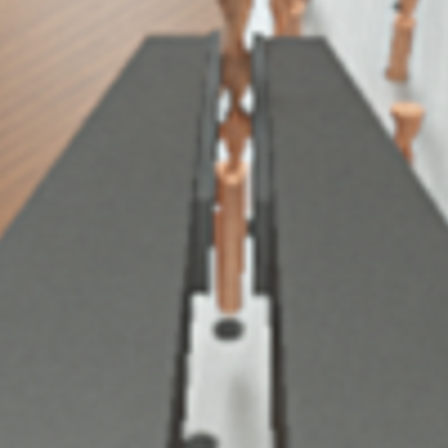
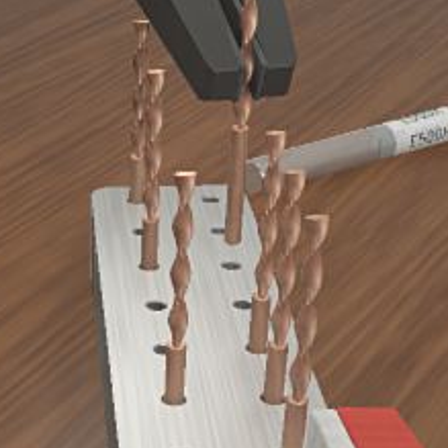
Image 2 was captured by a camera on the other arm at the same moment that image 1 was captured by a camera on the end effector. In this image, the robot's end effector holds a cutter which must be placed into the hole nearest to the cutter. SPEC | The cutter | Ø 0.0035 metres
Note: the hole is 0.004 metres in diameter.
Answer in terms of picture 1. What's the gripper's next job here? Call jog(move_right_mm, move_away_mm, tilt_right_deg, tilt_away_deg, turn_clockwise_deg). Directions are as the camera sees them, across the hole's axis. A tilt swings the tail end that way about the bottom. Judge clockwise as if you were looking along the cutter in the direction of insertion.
jog(-0.1, 0.1, 0, 0, 0)
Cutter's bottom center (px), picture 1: x=229, y=305
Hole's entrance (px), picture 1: x=228, y=328
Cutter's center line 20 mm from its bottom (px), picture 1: x=232, y=202
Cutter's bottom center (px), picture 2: x=232, y=242
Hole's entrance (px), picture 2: x=231, y=265
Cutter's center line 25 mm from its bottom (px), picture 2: x=240, y=131
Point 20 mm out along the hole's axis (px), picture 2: x=237, y=179
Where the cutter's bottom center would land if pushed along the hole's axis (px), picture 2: x=230, y=264
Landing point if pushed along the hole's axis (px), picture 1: x=229, y=329
